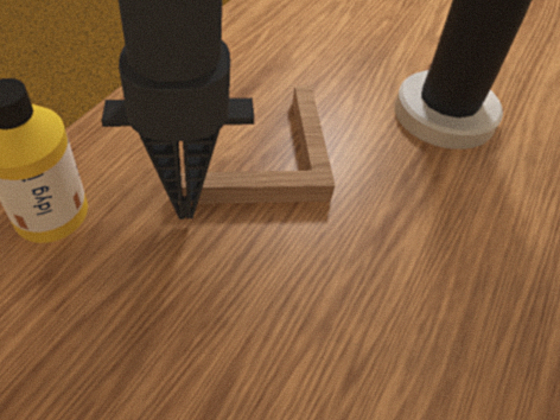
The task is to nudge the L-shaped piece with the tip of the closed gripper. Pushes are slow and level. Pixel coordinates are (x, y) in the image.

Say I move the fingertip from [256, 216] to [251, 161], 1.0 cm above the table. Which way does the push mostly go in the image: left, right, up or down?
up

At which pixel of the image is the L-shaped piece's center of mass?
[280, 160]

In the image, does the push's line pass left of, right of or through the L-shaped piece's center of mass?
Left of it

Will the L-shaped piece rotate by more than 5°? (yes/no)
yes
